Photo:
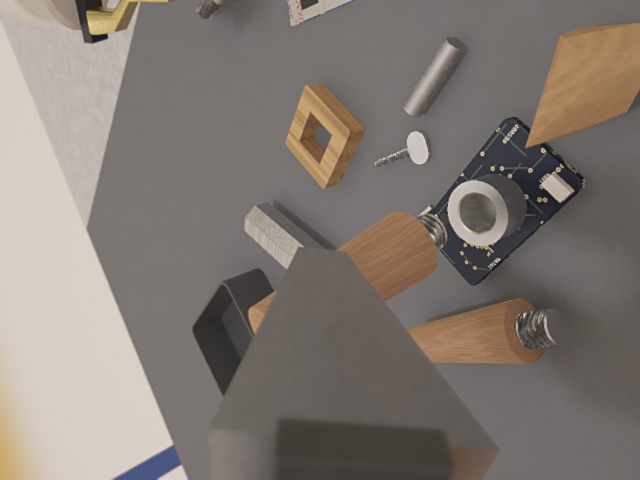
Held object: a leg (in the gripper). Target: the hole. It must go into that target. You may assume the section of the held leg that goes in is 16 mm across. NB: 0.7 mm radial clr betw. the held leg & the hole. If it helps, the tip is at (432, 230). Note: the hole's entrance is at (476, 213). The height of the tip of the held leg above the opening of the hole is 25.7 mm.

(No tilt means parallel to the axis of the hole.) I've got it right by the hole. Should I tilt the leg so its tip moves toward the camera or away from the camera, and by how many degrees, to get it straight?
Tip away from the camera, 7°
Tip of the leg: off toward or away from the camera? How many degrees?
Toward, 7°
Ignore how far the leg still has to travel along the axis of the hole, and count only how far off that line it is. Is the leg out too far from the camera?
Yes
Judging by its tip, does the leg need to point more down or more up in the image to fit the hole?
down
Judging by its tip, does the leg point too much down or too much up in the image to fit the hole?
up
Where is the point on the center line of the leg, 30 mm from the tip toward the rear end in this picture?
(380, 263)
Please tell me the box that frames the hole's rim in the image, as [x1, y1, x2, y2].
[458, 193, 495, 233]
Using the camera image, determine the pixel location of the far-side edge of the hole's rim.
(460, 220)
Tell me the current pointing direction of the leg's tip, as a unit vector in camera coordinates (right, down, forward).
[0.77, -0.41, 0.49]
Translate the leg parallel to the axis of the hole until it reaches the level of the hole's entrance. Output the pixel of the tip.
(468, 215)
